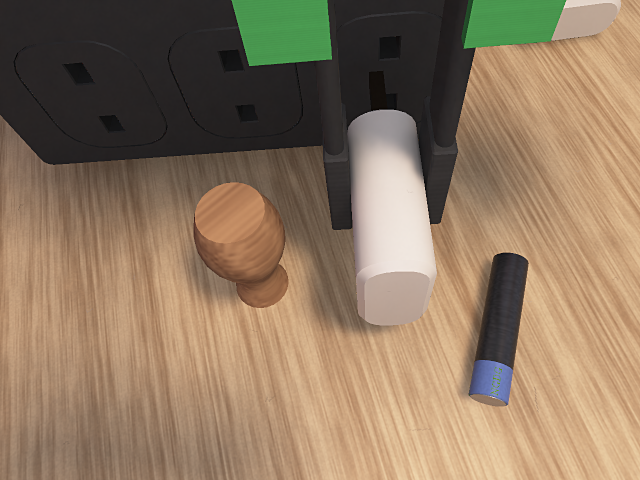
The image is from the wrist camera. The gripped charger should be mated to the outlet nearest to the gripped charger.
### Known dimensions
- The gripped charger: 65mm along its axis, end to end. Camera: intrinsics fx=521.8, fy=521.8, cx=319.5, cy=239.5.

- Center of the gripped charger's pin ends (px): [375, 104]
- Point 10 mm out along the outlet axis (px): [391, 103]
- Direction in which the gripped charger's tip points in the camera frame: [-0.02, -0.88, 0.47]
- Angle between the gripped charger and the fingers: 89.6°
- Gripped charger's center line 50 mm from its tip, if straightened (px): [389, 249]
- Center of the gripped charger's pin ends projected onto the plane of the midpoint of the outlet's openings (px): [374, 94]
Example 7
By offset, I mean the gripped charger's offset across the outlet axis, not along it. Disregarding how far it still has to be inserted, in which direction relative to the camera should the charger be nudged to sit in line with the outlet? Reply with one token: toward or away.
toward
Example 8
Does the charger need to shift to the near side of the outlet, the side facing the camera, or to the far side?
near
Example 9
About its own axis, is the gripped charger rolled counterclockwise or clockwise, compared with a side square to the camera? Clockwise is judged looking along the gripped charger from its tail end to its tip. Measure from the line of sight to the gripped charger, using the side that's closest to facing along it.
Clockwise
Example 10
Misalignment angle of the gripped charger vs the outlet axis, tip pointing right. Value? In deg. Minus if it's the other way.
-0.1
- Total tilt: 0.1°
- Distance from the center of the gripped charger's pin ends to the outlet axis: 7.6 mm
